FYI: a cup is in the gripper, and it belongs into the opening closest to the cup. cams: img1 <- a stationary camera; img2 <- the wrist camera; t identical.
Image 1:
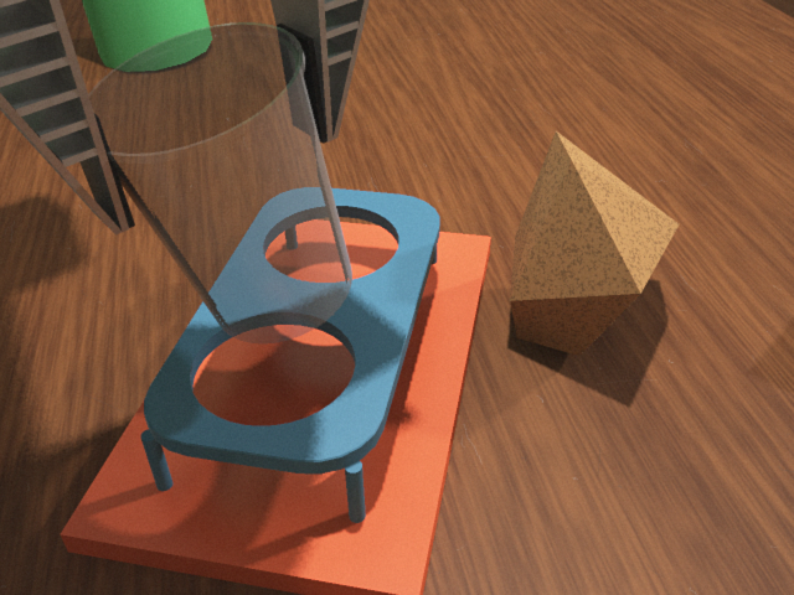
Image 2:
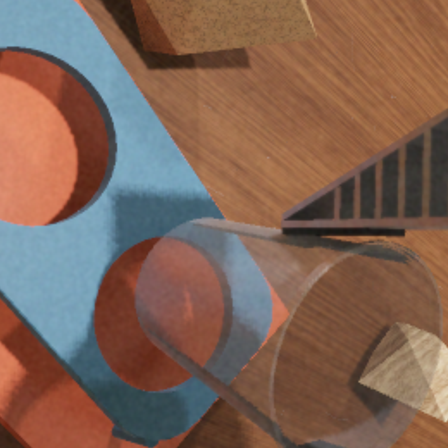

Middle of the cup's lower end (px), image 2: (202, 288)
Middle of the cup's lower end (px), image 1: (282, 288)
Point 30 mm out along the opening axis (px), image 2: (222, 316)
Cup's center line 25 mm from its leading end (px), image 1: (255, 227)
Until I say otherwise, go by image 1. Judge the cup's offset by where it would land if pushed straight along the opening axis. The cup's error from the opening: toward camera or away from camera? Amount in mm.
Away from camera, 6.7 mm.
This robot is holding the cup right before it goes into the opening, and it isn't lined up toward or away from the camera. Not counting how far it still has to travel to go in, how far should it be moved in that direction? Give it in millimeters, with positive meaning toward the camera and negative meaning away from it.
+6.7 mm
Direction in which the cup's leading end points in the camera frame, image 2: [-0.70, -0.19, 0.69]
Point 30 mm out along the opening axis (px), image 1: (261, 288)
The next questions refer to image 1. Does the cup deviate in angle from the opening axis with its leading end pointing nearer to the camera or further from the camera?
Further
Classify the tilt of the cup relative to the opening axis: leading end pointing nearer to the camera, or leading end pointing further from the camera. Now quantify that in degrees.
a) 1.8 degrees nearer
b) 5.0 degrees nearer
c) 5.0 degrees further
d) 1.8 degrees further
c
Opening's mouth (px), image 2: (169, 313)
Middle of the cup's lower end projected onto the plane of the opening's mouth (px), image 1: (290, 347)
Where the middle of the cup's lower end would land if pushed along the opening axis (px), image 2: (160, 287)
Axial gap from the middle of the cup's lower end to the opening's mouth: 2.38 cm
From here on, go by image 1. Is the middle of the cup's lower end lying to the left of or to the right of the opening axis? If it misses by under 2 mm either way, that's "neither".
Right
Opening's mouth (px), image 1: (273, 364)
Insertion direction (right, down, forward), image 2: [-0.73, 0.04, 0.68]
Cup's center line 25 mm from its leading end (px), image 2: (250, 309)
